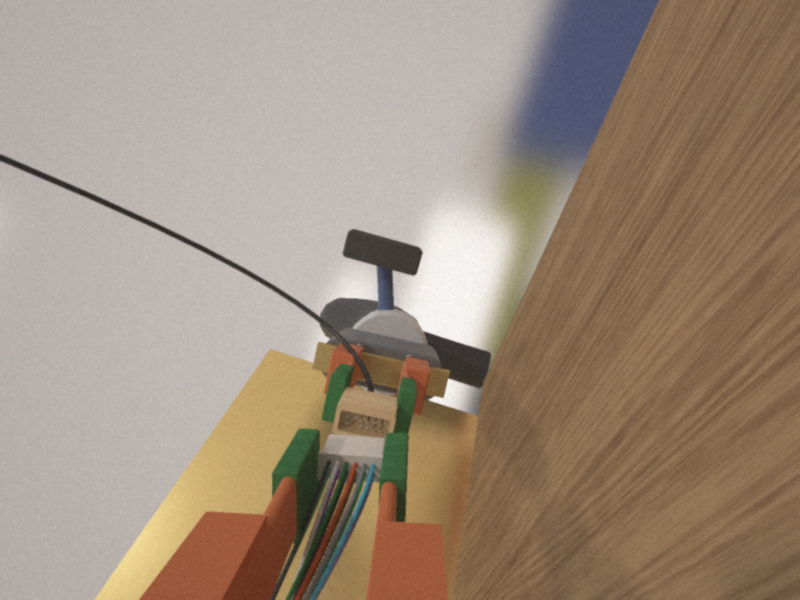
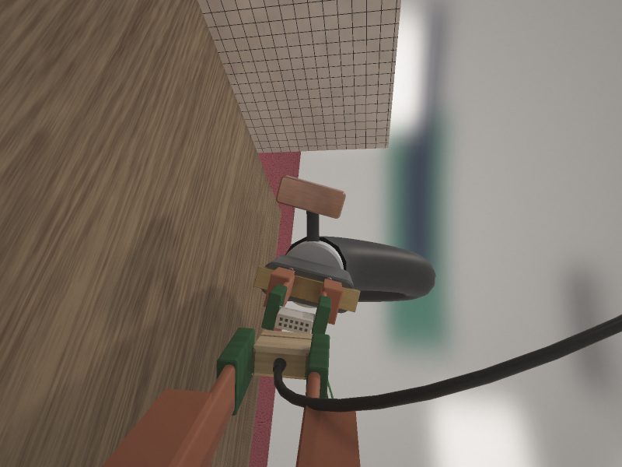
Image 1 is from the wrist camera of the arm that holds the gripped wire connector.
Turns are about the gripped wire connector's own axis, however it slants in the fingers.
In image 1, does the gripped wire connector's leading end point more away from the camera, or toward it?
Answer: Away
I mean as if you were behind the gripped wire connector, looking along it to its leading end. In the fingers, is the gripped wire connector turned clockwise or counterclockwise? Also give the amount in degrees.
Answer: 2 deg clockwise
